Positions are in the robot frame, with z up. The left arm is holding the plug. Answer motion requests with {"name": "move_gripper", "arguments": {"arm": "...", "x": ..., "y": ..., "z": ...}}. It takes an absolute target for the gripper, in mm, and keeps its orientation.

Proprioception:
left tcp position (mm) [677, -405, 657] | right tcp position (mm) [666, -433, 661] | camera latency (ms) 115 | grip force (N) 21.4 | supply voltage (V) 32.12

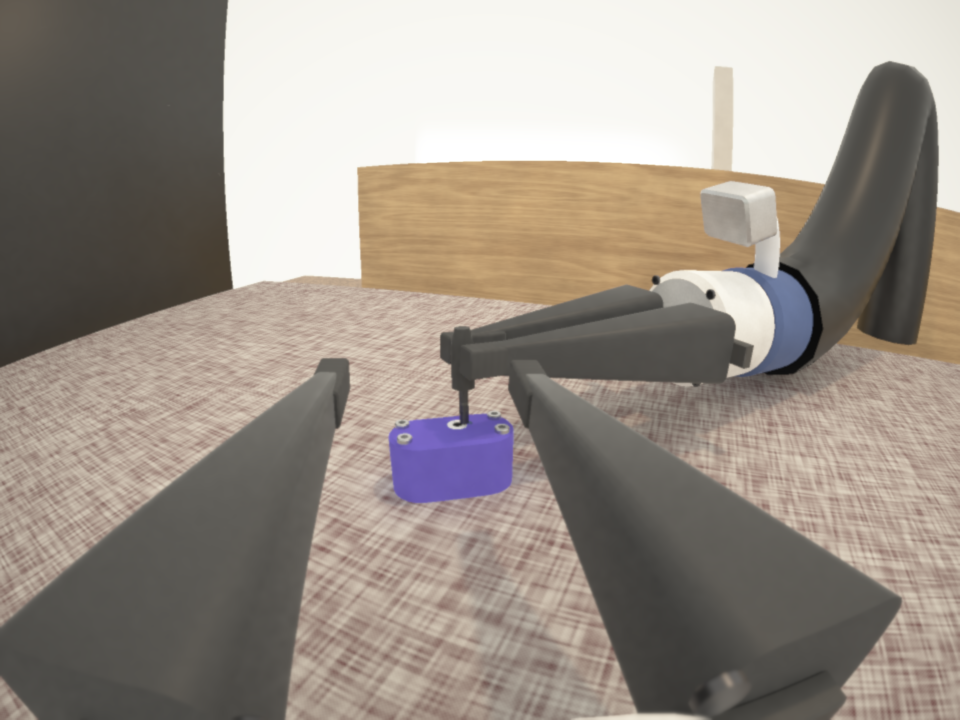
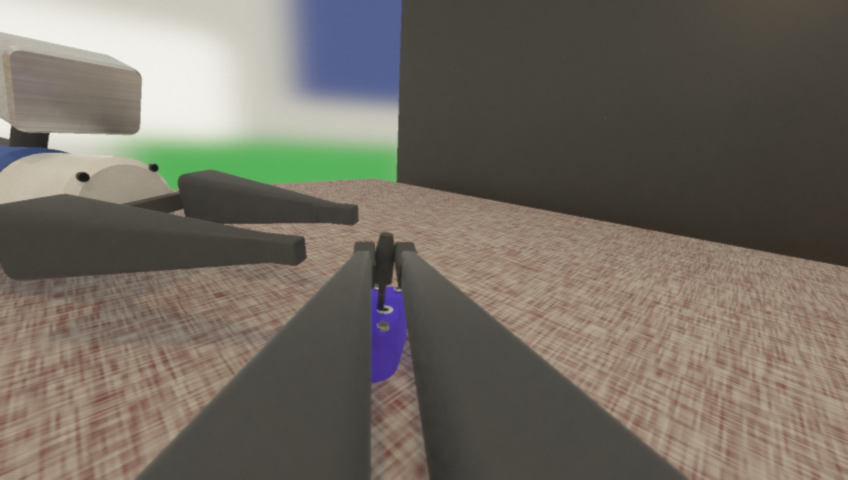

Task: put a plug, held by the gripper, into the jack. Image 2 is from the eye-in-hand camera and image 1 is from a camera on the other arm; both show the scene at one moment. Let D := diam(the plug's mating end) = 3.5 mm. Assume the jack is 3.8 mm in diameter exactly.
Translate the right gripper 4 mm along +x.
{"name": "move_gripper", "arguments": {"arm": "right", "x": 670, "y": -433, "z": 661}}
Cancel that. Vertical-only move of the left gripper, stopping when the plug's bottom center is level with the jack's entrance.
{"name": "move_gripper", "arguments": {"arm": "left", "x": 677, "y": -405, "z": 656}}
